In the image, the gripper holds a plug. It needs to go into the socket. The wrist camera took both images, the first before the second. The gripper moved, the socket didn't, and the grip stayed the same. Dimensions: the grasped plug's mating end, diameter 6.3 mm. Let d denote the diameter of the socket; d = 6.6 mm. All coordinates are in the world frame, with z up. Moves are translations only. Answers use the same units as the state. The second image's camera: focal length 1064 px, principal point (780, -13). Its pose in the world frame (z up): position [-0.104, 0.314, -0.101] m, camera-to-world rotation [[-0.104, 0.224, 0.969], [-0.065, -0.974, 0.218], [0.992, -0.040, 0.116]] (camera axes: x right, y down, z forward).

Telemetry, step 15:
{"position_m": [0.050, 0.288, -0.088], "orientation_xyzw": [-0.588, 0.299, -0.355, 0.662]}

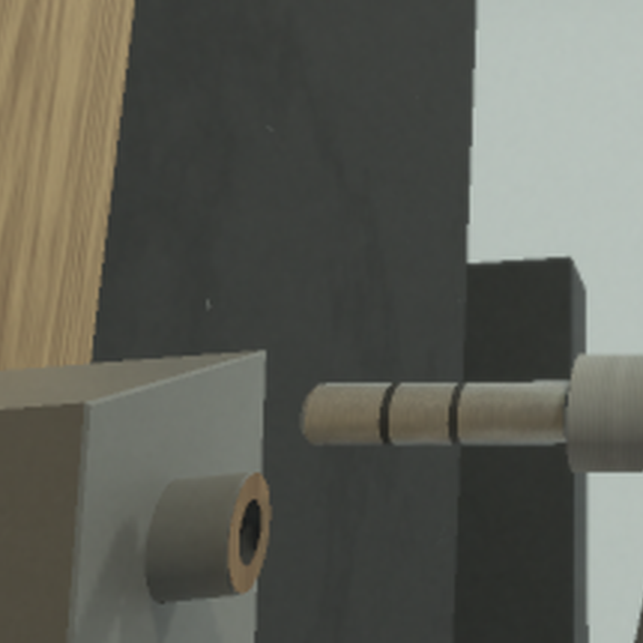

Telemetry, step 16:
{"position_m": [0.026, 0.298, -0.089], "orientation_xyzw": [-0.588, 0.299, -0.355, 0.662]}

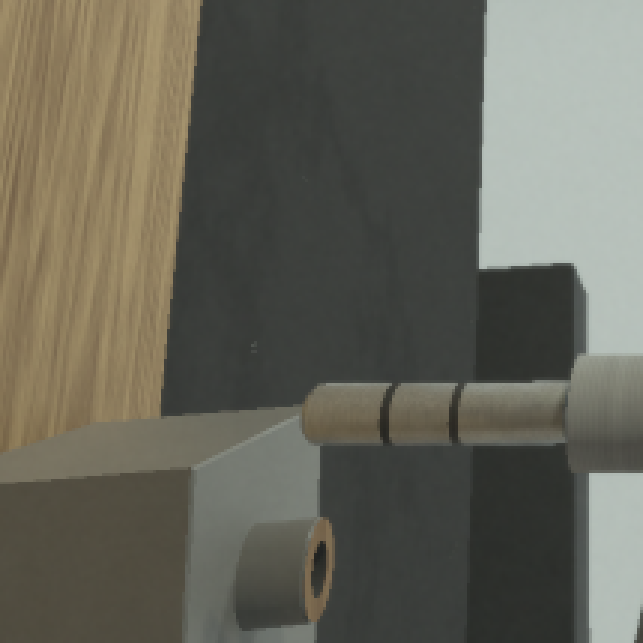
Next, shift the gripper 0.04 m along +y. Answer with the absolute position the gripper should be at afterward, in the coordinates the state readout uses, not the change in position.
[0.026, 0.338, -0.089]
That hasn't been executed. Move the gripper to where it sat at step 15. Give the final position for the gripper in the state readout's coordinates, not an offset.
[0.050, 0.288, -0.088]
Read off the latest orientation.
[-0.588, 0.299, -0.355, 0.662]
